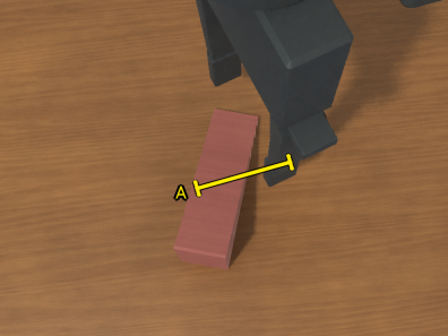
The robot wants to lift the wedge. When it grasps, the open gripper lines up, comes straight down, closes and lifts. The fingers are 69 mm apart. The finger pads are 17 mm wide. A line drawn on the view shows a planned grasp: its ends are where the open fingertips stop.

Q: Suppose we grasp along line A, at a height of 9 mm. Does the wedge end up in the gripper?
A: No
